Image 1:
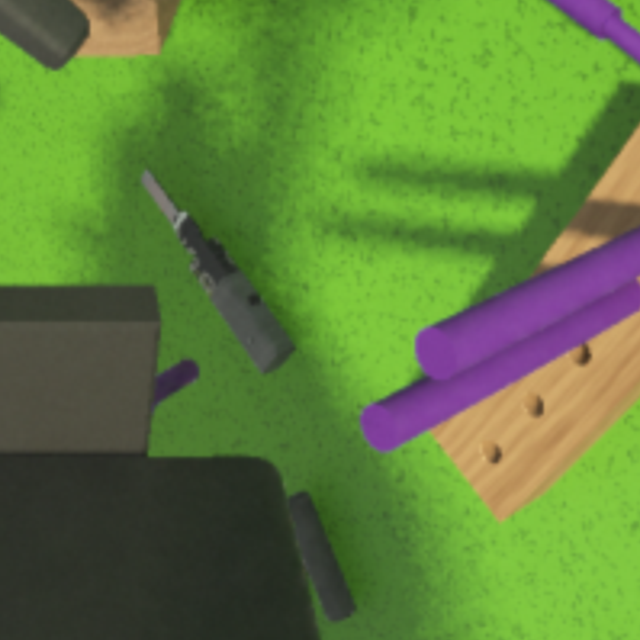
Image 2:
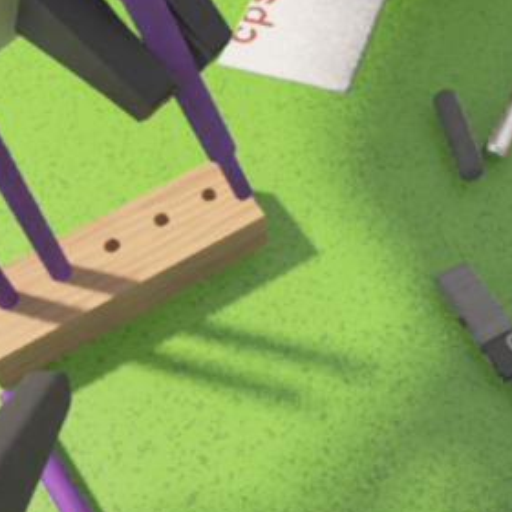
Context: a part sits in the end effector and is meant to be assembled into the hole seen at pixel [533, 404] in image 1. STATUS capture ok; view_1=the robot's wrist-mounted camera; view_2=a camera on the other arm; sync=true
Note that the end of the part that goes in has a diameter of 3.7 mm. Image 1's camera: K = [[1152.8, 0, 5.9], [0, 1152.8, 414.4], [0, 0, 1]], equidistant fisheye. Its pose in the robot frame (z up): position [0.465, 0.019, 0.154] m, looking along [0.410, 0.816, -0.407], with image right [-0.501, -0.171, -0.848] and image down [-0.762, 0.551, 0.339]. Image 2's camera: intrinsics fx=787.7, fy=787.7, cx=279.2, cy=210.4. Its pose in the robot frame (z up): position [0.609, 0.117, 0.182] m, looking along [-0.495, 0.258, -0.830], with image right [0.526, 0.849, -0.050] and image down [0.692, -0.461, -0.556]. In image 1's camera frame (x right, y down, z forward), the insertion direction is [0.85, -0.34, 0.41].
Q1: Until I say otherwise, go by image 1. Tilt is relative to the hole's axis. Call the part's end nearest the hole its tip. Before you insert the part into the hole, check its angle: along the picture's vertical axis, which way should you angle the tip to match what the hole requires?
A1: Down
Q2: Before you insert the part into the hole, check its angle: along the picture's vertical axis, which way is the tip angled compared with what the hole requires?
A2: Up
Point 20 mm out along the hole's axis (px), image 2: (146, 173)
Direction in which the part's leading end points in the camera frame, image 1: [0.69, -0.39, 0.61]
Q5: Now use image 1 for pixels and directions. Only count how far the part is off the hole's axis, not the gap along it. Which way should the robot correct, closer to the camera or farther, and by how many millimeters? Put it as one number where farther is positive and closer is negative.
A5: -20.2 mm
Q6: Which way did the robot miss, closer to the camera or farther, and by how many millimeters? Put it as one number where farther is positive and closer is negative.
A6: +20.2 mm
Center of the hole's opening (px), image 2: (161, 219)
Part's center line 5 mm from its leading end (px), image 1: (171, 381)
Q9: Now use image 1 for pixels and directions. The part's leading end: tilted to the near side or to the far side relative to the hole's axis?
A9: Far side
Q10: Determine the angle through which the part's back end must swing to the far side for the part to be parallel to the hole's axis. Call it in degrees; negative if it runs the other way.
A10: +13
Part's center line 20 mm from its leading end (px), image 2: (207, 123)
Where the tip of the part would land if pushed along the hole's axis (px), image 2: (259, 298)
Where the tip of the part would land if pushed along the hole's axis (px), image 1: (382, 288)
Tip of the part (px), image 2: (244, 193)
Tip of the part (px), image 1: (190, 369)
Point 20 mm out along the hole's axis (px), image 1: (456, 450)
